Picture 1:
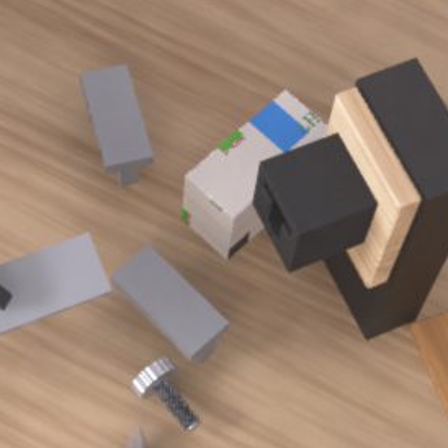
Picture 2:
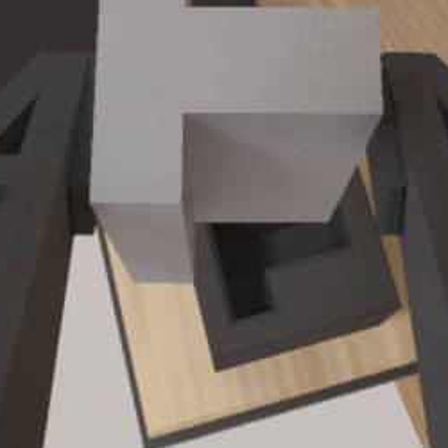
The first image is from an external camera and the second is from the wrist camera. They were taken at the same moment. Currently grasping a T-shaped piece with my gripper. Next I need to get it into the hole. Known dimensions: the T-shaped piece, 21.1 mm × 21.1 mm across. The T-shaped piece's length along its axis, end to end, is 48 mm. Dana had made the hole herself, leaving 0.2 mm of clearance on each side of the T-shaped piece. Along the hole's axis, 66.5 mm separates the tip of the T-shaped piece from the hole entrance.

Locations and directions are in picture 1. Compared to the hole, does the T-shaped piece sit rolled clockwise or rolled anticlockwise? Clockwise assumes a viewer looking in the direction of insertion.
Clockwise
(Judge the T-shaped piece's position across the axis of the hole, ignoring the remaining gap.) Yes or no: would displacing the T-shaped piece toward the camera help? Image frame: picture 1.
No
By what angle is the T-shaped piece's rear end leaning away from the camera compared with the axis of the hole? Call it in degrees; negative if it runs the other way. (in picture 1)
0
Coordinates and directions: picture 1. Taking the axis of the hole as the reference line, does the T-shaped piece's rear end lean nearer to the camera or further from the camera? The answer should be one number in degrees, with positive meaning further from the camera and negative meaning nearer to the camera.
0
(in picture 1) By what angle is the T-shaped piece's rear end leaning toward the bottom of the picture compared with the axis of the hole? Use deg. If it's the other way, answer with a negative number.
-1
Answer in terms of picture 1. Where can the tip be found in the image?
(97, 267)
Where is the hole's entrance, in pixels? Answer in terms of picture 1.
(273, 218)
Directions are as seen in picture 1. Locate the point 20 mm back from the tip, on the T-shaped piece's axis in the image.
(42, 287)
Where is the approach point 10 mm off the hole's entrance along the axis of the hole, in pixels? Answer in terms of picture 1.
(248, 228)
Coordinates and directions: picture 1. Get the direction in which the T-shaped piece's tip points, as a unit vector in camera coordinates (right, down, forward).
[0.91, -0.35, 0.23]
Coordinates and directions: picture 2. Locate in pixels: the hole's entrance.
(281, 235)
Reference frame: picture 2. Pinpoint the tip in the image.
(231, 184)
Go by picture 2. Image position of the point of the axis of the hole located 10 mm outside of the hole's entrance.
(284, 224)
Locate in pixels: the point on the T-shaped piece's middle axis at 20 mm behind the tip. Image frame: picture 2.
(234, 144)
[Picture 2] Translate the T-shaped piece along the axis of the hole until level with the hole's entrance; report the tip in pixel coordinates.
(230, 268)
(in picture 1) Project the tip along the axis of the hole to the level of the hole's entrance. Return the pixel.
(272, 199)
